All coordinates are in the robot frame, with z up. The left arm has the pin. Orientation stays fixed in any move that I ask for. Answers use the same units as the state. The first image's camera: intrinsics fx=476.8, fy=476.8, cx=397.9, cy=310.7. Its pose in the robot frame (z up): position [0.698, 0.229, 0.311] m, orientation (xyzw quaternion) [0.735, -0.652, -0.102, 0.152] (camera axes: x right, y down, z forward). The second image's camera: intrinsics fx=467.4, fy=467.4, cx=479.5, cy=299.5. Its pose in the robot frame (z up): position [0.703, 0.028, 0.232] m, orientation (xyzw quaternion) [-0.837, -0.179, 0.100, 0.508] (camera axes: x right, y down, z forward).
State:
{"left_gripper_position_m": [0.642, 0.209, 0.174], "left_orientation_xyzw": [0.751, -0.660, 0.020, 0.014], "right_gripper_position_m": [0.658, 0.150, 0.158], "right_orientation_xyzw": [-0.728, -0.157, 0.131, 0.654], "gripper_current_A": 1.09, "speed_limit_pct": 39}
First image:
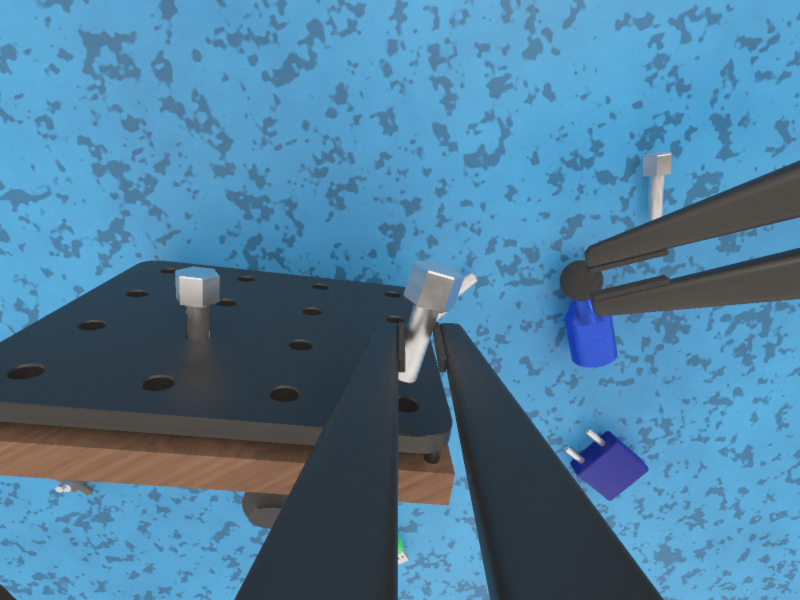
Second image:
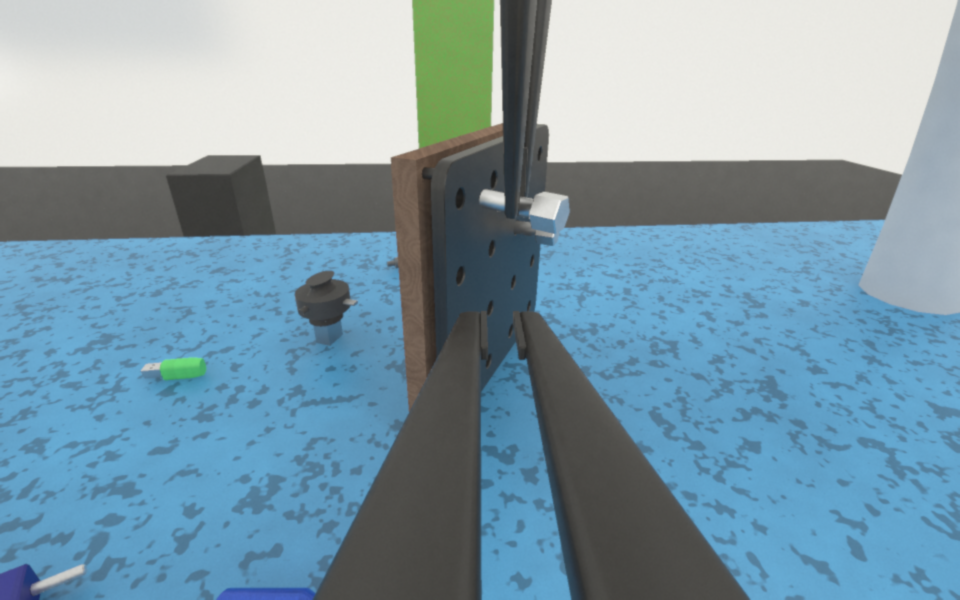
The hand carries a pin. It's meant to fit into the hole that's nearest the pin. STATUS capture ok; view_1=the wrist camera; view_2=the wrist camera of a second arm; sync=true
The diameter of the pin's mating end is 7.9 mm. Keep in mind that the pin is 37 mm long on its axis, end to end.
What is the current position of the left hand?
[0.642, 0.209, 0.174]

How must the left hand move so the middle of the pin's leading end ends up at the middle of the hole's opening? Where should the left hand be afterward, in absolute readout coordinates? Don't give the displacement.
[0.632, 0.207, 0.173]

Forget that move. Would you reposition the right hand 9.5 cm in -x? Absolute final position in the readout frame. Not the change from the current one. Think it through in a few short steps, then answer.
Now at [0.658, 0.150, 0.158]
Move by [-0.095, 0.000, 0.000]
x: 0.658 - 0.095 = 0.563
y: 0.150 + 0.000 = 0.150
z: 0.158 + 0.000 = 0.158
So: [0.563, 0.150, 0.158]
